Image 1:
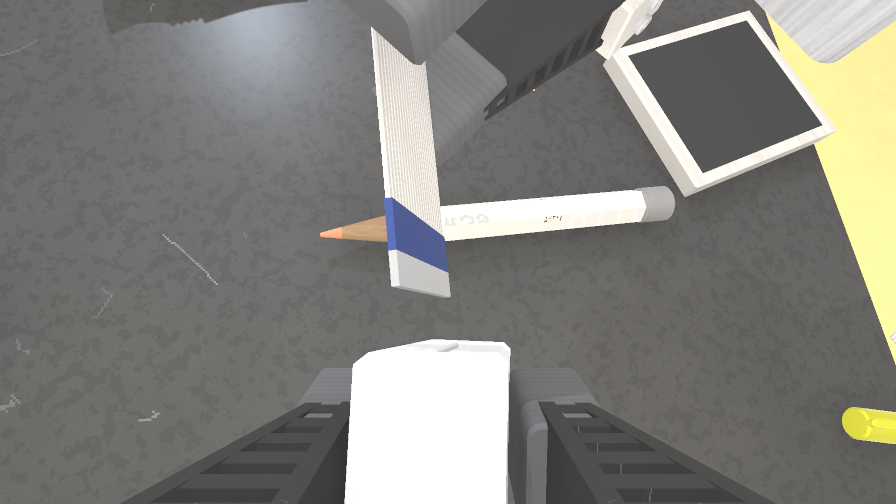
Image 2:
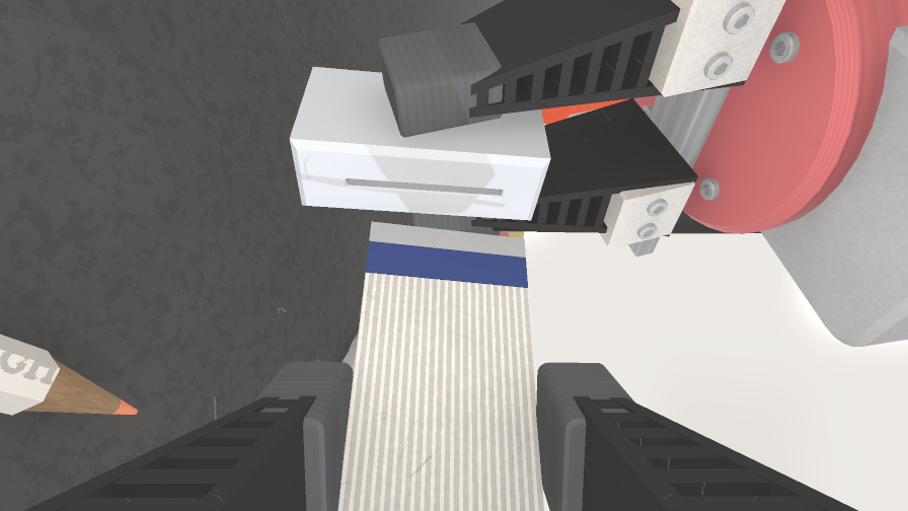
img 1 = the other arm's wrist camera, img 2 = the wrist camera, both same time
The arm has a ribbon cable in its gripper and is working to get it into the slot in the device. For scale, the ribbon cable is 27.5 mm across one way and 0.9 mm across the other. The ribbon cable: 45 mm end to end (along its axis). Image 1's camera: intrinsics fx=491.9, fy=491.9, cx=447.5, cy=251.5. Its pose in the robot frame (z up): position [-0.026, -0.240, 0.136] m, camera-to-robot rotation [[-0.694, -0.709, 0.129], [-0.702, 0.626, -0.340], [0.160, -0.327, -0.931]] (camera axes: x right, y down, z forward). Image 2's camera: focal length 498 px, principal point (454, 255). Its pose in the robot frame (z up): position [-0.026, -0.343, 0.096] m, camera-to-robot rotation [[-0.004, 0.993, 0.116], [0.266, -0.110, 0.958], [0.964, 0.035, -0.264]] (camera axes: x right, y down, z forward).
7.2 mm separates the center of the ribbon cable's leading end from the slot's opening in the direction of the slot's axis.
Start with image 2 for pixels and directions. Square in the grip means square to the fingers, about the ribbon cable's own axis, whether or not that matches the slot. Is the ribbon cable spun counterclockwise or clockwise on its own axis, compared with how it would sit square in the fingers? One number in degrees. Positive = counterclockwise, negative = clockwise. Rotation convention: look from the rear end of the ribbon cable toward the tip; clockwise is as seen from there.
-9
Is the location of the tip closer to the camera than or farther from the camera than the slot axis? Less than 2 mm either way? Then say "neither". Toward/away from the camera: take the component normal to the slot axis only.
Farther
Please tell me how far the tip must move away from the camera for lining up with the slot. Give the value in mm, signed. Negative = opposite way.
-3.6
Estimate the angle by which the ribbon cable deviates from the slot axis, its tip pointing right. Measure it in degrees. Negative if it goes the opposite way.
1
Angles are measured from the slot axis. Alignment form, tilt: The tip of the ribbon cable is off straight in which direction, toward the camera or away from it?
The tip is off straight by 8° toward the camera.
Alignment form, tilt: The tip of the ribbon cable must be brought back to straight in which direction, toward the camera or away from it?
The tip must be brought back 8° away from the camera.
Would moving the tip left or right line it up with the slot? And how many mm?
Left, 4.5 mm
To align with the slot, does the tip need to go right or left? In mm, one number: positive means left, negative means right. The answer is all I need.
4.5
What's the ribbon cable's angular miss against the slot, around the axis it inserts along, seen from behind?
5 degrees clockwise
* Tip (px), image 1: (426, 292)
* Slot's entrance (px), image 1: (453, 346)
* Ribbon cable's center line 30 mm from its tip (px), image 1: (407, 88)
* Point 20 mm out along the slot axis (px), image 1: (458, 208)
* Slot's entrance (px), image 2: (425, 188)
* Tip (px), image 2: (449, 231)
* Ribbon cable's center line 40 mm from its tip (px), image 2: (444, 475)
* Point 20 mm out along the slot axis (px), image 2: (421, 276)
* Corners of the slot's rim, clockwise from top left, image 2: (346, 179), (502, 190), (500, 196), (346, 186)
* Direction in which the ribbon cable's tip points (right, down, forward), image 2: [0.01, -0.85, 0.52]
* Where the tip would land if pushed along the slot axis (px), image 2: (449, 203)
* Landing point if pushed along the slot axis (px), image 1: (424, 346)
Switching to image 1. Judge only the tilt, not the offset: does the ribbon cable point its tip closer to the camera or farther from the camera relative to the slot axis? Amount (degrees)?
Closer, 1 degree
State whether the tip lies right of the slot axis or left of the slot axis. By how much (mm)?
Left, 4.0 mm
